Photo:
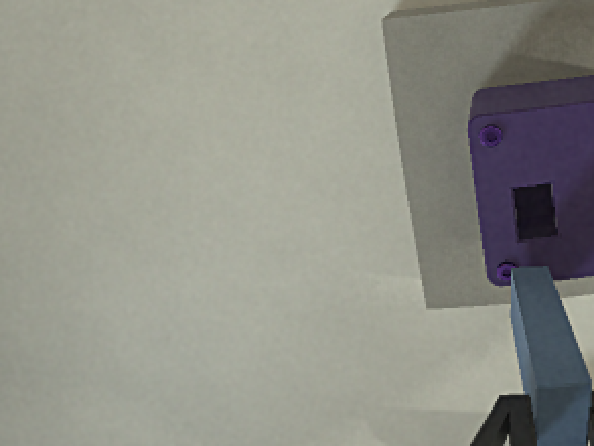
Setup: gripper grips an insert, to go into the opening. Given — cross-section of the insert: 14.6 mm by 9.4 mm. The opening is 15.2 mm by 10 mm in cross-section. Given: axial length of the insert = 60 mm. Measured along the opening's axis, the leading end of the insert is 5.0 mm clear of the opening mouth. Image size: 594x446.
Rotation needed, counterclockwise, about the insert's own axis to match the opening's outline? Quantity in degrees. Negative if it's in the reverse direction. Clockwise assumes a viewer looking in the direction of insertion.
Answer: 6
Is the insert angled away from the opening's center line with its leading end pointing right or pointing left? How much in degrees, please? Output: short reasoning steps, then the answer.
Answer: Leading end at [528, 291]
50 mm back along its center line: [555, 390]
If it were straight, that would be at [537, 421]
The difference has a component of 20.8 px right
At about 5.38 px/mm, that's 20.8 / 5.38 = 3.9 mm
Its tail end leans asin(3.9 / 50) = 4° that way, so its leading end points left
Final answer: 4° left
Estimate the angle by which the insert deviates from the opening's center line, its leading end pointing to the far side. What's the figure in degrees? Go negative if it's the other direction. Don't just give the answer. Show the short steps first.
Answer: If it were straight, the insert would be seen about 32° from end-on
It's seen about 24° from end-on
Its tail end leans 32 - 24 = 8° to the near side, so its leading end points to the far side
Final answer: 8
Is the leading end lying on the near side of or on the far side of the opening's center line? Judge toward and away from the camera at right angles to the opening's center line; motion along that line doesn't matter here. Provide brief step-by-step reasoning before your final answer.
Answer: Leading end at [528, 291], opening at [535, 213]
Gap along the axis ≈ 5.0 mm
Pushed straight in, it lands at [528, 282]
Its miss has a component of 67.7 px to the far side
Scale that way ≈ 3.33 px/mm
Offset = 67.7 / 3.33 = 20.3 mm
Final answer: far side
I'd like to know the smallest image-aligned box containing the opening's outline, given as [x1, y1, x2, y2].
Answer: [513, 183, 557, 241]
